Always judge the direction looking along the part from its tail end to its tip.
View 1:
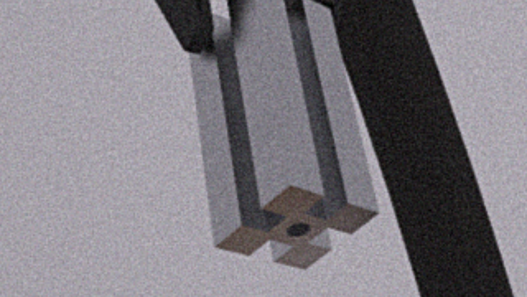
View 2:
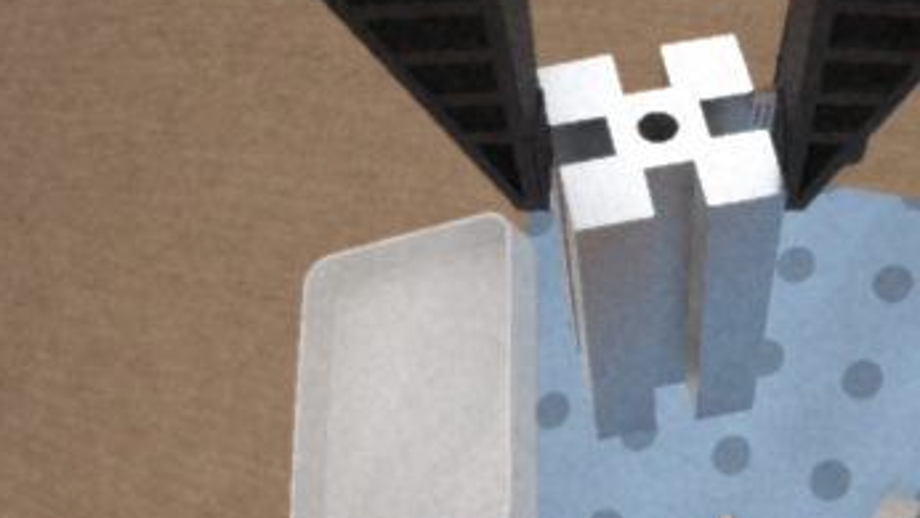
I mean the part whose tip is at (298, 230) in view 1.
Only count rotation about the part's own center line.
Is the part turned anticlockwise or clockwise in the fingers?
Anticlockwise
